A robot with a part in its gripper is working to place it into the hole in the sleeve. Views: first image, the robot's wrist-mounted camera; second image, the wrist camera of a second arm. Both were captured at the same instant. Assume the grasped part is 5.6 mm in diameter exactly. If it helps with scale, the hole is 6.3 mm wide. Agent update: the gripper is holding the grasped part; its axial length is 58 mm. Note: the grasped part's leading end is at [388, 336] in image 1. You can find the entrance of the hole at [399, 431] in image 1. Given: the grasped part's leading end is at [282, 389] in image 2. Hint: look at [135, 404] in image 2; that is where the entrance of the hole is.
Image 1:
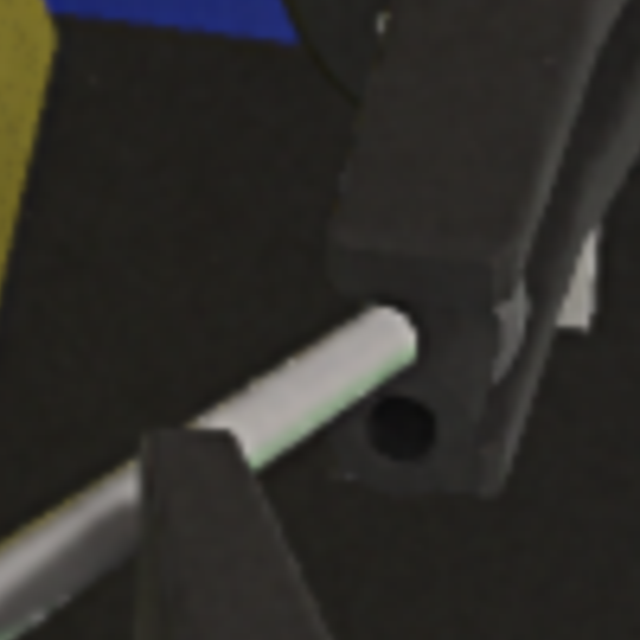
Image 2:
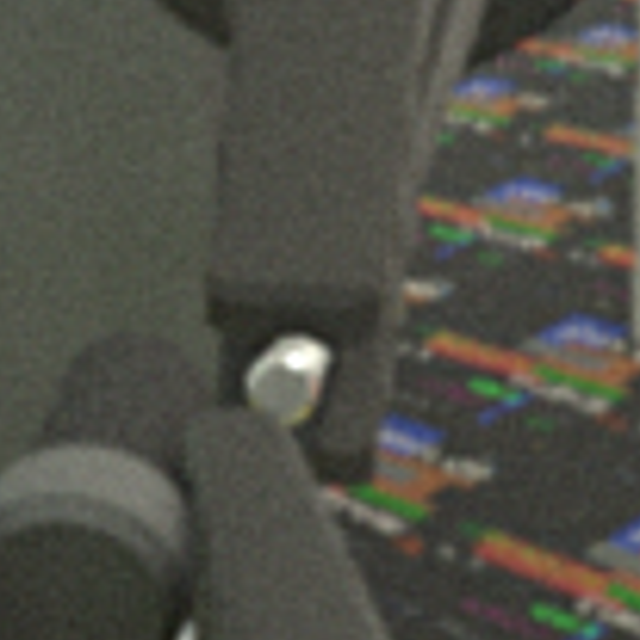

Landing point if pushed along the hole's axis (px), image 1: [399, 311]
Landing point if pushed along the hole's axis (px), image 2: [277, 419]
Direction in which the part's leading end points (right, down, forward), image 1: [0.62, -0.32, 0.72]

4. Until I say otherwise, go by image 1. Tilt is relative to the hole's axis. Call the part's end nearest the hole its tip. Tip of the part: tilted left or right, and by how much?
Right by 18°

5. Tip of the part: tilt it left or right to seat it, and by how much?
Left by 18°

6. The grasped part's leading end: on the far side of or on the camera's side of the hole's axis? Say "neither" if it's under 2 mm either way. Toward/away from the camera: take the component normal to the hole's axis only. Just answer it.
Camera's side

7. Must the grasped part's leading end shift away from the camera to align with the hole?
Yes
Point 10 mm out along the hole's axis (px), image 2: [150, 357]
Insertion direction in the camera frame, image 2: [-0.17, 0.36, -0.92]
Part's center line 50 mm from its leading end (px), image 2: [297, 360]

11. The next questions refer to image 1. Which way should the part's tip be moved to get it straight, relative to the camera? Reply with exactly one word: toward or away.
away

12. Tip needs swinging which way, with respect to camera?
Away from the camera.
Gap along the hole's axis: 6 mm
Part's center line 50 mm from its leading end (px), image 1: [20, 581]
